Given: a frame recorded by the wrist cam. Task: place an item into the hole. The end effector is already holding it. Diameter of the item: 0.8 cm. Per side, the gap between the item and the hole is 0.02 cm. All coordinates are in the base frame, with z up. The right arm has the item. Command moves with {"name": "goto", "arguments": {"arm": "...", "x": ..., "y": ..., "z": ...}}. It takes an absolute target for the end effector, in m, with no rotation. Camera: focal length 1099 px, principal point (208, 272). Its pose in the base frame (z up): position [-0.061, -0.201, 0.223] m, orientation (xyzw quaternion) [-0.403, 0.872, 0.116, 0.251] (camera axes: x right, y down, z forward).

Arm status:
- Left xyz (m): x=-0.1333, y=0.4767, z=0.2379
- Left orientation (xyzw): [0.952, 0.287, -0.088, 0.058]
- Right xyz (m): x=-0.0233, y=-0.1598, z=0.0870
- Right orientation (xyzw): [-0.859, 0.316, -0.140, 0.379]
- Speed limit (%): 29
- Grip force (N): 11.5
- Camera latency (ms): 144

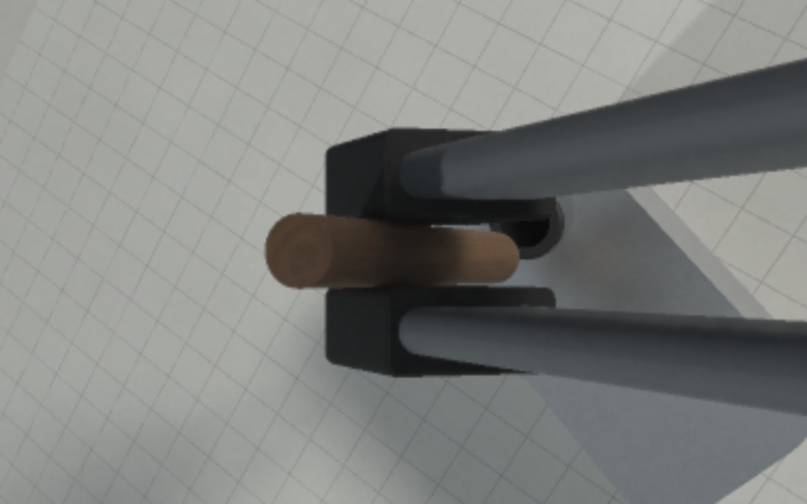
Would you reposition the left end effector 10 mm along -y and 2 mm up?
{"name": "goto", "arguments": {"arm": "left", "x": -0.1333, "y": 0.4667, "z": 0.2399}}
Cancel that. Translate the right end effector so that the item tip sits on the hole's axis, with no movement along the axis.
{"name": "goto", "arguments": {"arm": "right", "x": -0.0185, "y": -0.1635, "z": 0.0870}}
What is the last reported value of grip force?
11.5 N
